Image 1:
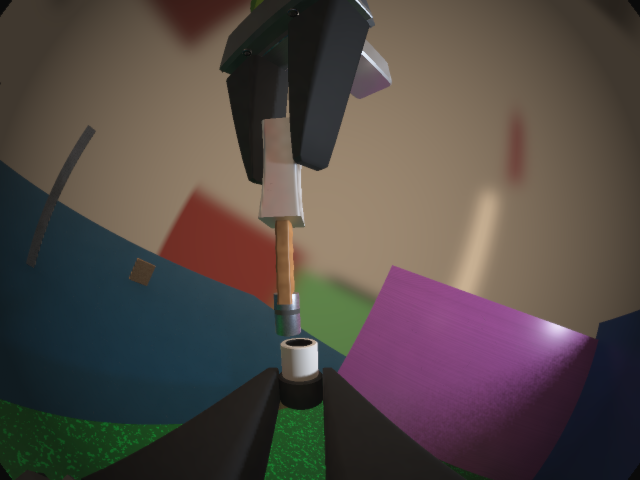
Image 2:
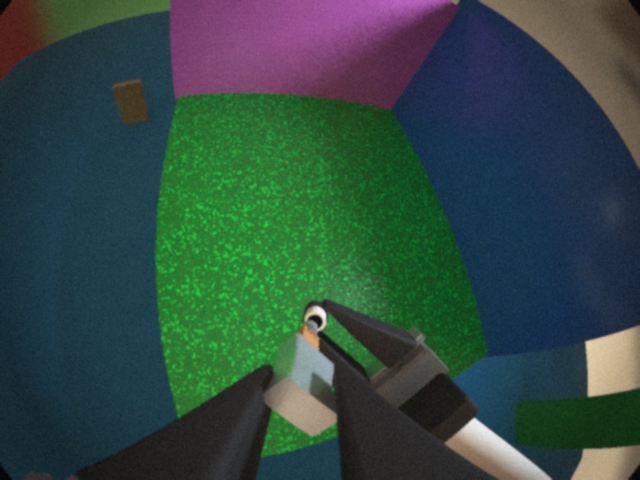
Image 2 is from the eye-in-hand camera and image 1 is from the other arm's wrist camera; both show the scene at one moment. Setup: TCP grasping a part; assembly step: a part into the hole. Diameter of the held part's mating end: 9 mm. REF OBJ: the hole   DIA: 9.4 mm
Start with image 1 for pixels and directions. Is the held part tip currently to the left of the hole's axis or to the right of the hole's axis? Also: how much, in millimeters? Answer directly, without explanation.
Left, 3.6 mm
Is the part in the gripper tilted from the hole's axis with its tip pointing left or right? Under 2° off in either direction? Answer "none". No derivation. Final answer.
none
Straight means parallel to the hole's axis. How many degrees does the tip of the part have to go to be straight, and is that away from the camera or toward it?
1.9°, toward the camera
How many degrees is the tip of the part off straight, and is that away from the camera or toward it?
1.9°, away from the camera
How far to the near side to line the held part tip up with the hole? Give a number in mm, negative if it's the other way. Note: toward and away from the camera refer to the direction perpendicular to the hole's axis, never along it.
1.0
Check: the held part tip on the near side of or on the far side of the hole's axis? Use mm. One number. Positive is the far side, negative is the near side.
1.0
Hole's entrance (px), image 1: (298, 342)
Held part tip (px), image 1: (288, 332)
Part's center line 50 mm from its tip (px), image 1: (283, 193)
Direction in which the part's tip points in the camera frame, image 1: [0.04, 0.99, -0.09]
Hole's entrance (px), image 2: (314, 321)
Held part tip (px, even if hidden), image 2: (309, 326)
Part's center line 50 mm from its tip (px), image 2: (304, 371)
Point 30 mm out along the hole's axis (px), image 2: (312, 341)
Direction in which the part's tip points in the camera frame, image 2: [0.00, -0.02, 1.00]
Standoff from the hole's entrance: 3.5 mm
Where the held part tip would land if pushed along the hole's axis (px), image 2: (309, 325)
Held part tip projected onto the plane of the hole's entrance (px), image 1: (288, 342)
